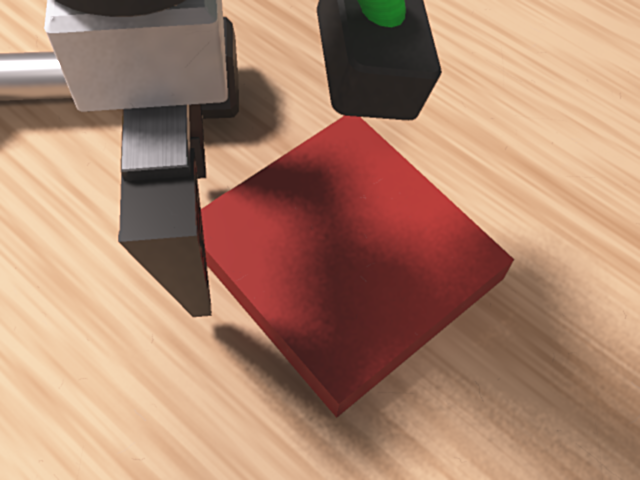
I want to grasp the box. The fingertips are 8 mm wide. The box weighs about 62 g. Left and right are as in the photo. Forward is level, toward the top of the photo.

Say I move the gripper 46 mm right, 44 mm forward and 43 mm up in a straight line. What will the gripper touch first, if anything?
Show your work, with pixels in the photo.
Path of the gripper's tip: [199, 238] to [297, 108]
Height above the table: 14 mm to 57 mm
Nothing is in the way.
Answer: Nothing
